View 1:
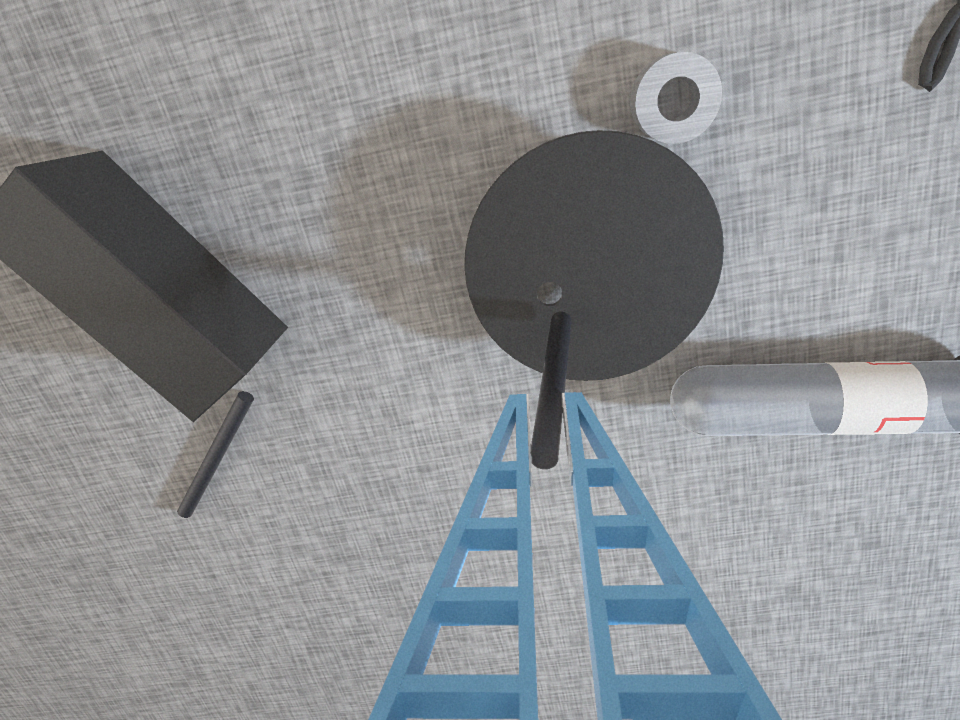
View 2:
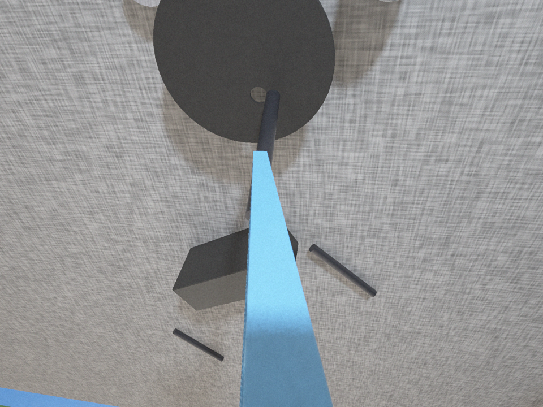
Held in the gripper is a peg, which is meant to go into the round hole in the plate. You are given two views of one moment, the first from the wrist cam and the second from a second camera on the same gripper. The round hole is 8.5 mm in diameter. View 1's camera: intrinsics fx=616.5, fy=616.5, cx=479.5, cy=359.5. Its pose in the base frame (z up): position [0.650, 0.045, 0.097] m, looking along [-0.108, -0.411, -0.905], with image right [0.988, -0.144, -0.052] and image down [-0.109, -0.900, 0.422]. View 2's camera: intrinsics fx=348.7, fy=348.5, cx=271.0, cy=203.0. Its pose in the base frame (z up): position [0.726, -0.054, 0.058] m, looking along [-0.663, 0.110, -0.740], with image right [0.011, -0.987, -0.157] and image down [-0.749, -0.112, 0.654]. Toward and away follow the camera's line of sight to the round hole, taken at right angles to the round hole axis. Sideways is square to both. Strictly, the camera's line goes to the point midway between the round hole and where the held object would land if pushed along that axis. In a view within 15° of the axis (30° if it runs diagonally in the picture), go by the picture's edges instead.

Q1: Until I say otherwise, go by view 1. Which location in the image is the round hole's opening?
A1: (549, 294)
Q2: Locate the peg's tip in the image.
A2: (561, 320)
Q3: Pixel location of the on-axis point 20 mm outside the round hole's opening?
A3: (553, 315)
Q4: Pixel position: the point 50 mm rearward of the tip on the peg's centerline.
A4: (550, 405)
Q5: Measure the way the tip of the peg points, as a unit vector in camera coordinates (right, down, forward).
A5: [0.17, -0.50, 0.85]
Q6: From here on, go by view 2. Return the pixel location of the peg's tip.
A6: (272, 96)
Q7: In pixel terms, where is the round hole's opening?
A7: (258, 95)
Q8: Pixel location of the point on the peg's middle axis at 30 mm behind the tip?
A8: (266, 136)
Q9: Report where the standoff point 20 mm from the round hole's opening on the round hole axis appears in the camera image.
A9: (250, 115)
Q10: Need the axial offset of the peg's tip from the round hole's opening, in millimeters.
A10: 5.4 mm
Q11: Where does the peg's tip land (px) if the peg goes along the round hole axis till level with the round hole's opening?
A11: (274, 91)
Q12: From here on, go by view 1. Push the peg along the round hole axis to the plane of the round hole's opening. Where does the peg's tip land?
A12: (560, 314)
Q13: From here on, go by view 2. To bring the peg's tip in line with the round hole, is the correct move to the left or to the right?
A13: Left
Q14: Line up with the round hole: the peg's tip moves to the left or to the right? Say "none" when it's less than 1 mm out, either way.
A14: Left
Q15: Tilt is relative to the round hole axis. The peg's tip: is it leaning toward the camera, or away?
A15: toward
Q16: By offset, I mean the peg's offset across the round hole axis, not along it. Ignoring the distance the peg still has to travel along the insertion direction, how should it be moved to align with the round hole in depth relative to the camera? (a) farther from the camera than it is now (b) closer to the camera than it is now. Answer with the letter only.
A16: a
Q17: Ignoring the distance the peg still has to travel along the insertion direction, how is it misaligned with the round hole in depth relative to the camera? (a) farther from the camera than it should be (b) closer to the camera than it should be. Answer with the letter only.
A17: b
